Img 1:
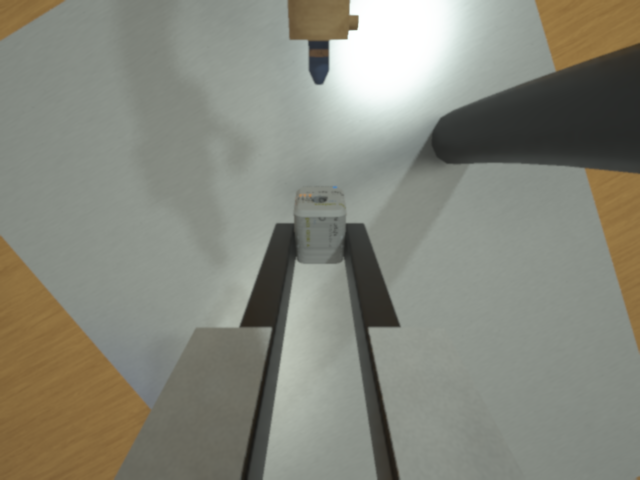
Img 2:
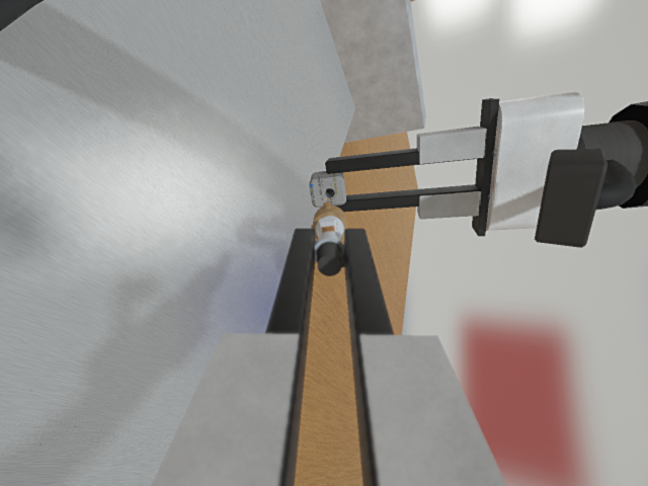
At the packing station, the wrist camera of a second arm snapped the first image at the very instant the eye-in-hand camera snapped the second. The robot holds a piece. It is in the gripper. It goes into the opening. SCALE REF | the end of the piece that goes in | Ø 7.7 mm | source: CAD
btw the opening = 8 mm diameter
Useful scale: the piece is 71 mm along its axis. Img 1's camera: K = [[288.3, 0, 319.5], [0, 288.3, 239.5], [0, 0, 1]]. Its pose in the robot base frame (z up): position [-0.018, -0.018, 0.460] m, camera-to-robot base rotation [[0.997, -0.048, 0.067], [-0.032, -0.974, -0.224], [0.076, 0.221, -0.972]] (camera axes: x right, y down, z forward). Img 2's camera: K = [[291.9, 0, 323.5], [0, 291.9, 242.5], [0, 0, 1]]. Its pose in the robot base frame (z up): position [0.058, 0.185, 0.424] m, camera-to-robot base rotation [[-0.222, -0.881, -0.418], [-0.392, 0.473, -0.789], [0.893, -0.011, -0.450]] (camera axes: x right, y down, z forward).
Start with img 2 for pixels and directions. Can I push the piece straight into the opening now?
Yes. It's lined up and straight, so slide it straight in.
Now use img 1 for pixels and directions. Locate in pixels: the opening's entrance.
[319, 199]
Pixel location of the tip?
[319, 84]
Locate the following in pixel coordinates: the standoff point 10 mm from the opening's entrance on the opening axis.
[319, 179]
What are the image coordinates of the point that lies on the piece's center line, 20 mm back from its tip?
[318, 19]
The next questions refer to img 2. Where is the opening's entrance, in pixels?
[329, 193]
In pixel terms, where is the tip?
[329, 213]
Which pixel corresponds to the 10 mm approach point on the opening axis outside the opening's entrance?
[329, 196]
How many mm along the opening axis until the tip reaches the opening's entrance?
49.5 mm
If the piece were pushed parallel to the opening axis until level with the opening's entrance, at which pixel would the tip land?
[329, 193]
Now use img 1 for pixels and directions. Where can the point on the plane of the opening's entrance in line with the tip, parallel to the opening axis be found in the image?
[319, 199]
